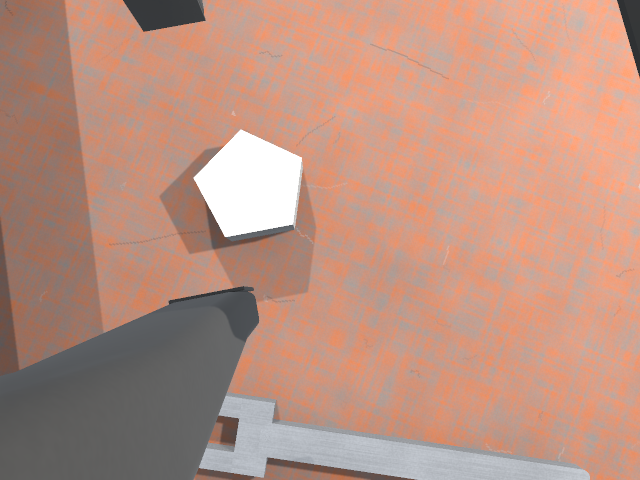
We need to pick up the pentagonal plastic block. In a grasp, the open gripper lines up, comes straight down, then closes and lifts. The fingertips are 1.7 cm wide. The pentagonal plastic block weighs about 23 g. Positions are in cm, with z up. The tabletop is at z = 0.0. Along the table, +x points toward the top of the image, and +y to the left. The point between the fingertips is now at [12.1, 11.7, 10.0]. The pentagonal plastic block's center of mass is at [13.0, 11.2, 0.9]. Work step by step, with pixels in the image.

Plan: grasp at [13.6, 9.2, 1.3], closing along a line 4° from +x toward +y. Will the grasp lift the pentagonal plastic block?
Open fingertips: [295, 90] and [305, 260]
Their height above the table: 1.3 cm
Way in: clear.
The fingers overlap it by 0.5 cm from their tips.
Width at the pads: 3.3 cm
Once gripped, the pads press on it about 20° from head-on.
Weight: about 23 g
Center of mass: [253, 189], 1.7 cm horizontally from the middle of where it's gripped
The pads can hold that.
Answer: Yes
